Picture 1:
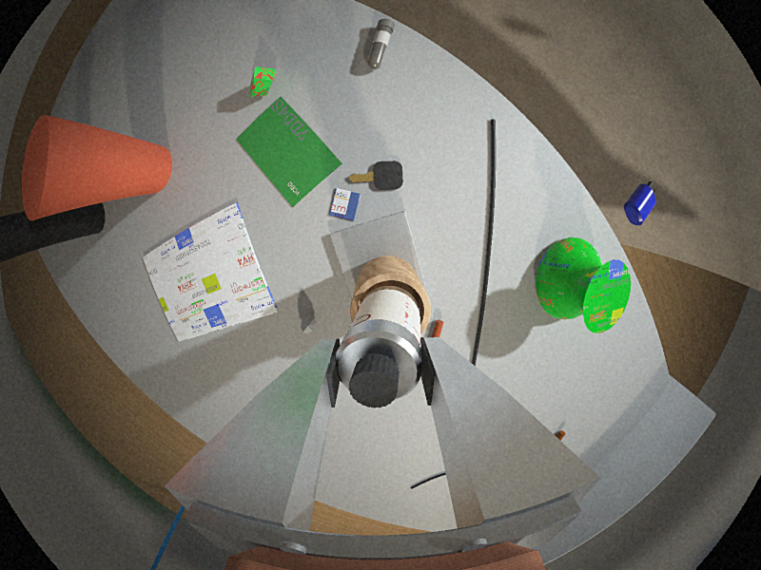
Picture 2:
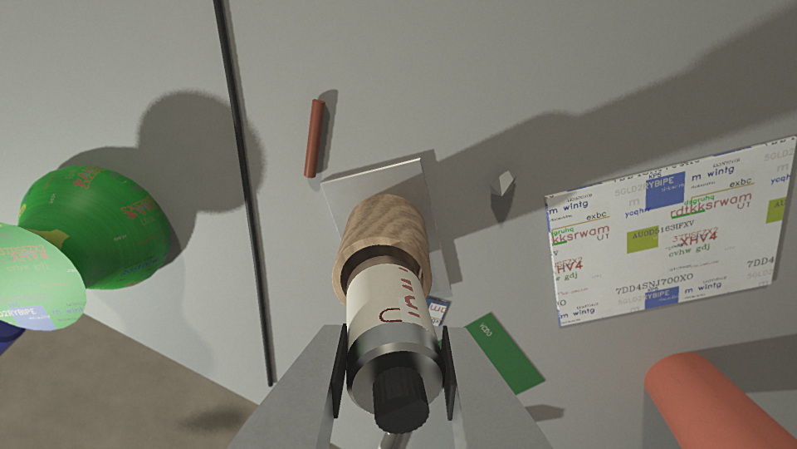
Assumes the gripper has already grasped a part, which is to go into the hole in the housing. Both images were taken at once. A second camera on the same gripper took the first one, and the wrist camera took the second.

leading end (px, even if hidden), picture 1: (389, 312)
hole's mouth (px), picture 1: (390, 312)
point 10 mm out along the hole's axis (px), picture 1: (391, 319)
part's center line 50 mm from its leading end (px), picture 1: (380, 356)
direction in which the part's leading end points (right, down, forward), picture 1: [0.13, -0.28, 0.95]
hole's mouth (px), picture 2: (381, 281)
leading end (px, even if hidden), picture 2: (383, 285)
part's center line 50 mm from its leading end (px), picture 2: (394, 359)
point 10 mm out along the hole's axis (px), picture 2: (381, 293)
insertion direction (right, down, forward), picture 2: [0.01, -0.43, 0.90]
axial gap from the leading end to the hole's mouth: 2.2 mm
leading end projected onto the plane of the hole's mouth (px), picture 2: (383, 282)
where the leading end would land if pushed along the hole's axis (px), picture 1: (389, 311)
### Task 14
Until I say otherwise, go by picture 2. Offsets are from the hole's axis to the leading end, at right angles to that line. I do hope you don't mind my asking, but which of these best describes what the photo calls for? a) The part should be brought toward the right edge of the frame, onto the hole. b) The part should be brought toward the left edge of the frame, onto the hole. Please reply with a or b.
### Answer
b
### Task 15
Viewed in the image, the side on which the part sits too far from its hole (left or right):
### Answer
Right
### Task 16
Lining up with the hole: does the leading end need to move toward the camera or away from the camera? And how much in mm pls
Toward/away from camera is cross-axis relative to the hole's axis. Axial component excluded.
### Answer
toward, 0.8 mm
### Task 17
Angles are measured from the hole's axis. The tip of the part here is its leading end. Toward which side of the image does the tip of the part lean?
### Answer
Left
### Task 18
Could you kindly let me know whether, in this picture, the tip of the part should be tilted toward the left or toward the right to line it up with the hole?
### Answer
The tip should be tilted toward the right.
